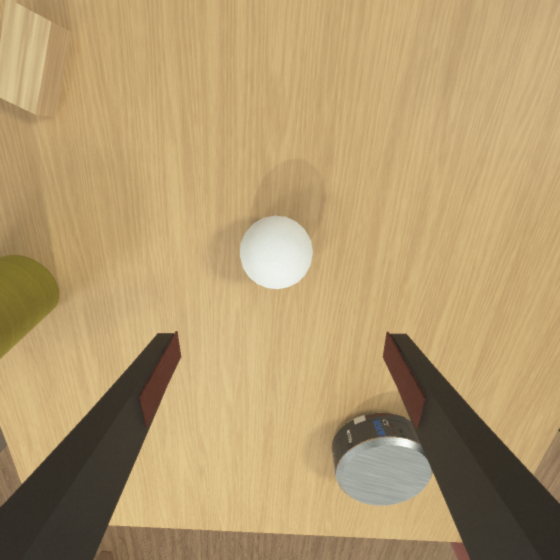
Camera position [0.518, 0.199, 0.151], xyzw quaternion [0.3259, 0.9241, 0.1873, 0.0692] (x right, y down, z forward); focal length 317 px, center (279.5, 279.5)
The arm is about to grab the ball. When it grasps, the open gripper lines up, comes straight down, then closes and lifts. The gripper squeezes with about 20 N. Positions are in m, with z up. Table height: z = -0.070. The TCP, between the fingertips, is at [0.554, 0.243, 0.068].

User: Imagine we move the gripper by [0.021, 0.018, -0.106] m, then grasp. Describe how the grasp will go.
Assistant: It slips out as the fingers close.

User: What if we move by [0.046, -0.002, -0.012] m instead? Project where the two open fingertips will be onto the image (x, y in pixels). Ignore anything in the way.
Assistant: [100, 384] and [268, 385]

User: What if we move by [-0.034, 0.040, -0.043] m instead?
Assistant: [324, 306] and [467, 306]

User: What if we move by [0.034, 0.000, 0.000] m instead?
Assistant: [109, 396] and [297, 397]

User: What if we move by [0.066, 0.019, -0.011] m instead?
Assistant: [109, 441] and [263, 442]
